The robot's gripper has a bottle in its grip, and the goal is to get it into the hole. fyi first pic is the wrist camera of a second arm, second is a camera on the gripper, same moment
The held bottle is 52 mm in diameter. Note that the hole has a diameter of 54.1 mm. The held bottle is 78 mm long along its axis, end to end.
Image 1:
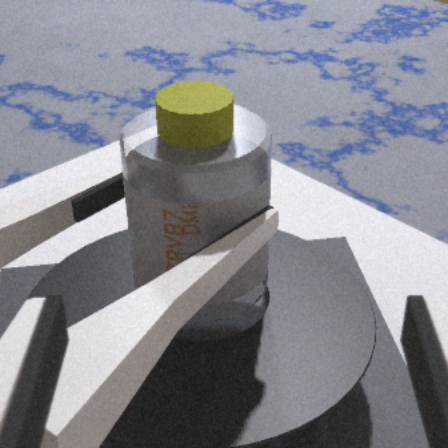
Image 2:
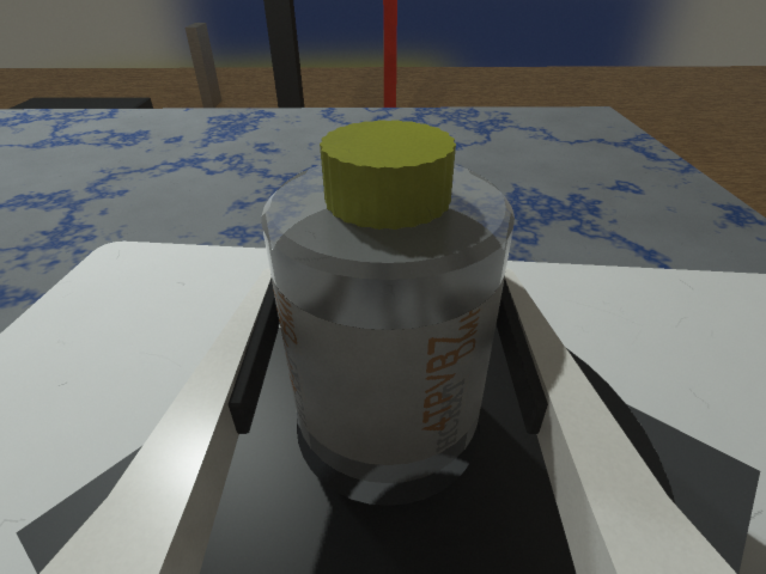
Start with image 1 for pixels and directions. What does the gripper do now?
It's lined up and straight, so push it straight in.
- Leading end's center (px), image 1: (201, 283)
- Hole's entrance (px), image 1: (201, 295)
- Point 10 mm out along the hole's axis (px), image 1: (200, 275)
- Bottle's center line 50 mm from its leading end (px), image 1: (197, 170)
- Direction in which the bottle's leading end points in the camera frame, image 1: [0.00, 0.77, 0.64]
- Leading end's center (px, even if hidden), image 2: (388, 402)
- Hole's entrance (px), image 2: (388, 416)
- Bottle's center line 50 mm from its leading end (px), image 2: (387, 260)
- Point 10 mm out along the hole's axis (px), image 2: (388, 394)
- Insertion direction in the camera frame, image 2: [0.00, 0.81, 0.59]
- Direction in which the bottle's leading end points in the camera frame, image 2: [0.00, 0.81, 0.59]
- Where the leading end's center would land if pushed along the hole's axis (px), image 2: (388, 416)
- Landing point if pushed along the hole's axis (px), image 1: (201, 295)
